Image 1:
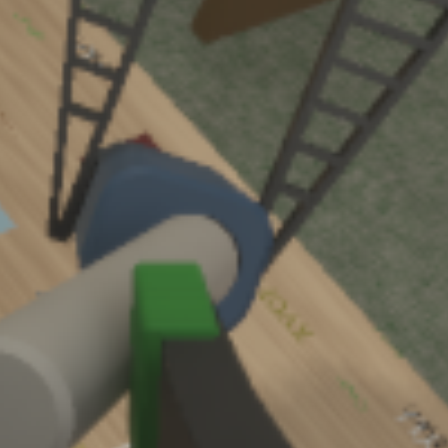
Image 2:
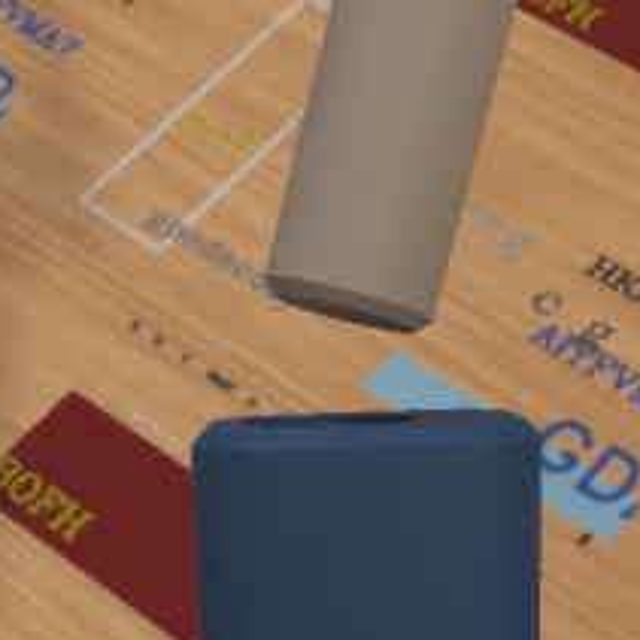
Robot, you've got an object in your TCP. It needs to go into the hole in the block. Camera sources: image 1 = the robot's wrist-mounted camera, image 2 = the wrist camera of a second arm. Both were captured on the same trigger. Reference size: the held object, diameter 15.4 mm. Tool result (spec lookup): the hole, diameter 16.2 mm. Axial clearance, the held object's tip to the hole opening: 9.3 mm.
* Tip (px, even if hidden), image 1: (192, 260)
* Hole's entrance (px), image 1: (193, 261)
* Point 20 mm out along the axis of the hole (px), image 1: (206, 281)
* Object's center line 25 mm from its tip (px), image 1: (158, 286)
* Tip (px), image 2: (344, 314)
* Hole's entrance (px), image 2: (327, 420)
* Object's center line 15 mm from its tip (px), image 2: (388, 142)
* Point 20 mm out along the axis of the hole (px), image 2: (322, 188)
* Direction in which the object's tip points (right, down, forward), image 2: [-0.25, 0.96, 0.15]
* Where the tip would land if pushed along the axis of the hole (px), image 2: (346, 420)
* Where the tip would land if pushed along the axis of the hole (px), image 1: (186, 251)
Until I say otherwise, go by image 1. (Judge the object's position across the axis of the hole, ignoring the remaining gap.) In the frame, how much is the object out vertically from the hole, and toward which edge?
1.7 mm, toward the top edge
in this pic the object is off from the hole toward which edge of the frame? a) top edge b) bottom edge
a
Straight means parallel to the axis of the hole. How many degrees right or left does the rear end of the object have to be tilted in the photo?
17° right.
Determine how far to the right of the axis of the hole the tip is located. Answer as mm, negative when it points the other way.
-1.2
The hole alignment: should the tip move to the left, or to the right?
Right
